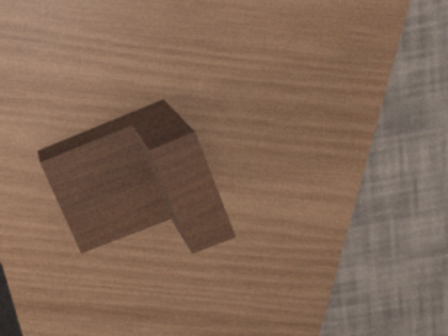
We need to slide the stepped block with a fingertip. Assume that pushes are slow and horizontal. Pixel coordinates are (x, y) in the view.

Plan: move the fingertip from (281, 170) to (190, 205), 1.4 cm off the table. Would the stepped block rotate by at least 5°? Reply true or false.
true
